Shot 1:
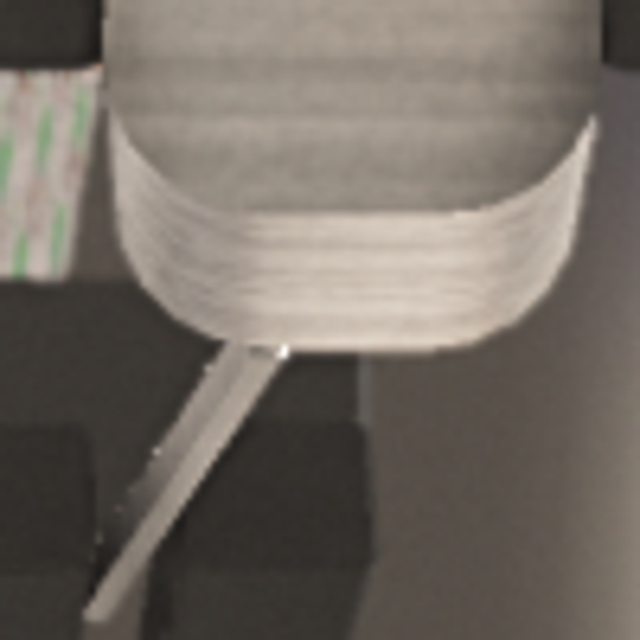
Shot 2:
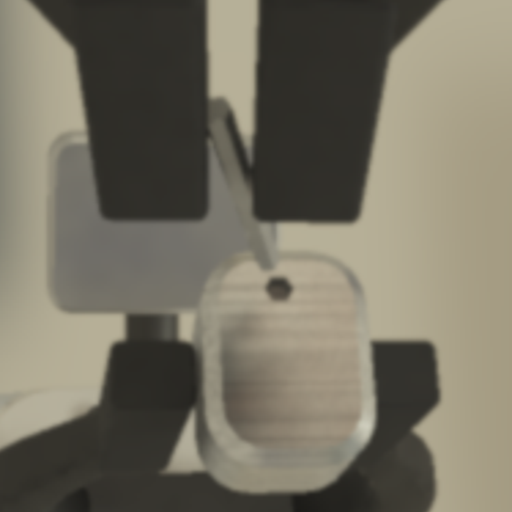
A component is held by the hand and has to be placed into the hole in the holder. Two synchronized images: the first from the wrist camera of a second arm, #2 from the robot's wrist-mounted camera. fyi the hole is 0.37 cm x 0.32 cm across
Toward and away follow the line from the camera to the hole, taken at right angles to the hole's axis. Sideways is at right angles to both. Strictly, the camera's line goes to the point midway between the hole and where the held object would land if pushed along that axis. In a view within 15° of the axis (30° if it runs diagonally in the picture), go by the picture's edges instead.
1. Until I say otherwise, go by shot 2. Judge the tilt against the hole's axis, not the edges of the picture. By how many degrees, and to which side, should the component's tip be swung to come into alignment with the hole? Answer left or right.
13 degrees, left

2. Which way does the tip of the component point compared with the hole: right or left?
Right

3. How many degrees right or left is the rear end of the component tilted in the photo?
13° left.

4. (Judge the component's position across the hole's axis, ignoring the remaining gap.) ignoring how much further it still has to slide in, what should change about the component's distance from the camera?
make it farther

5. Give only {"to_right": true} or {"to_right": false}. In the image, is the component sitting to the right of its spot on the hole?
{"to_right": false}

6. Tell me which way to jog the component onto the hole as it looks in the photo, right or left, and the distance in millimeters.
Right, 2 millimeters
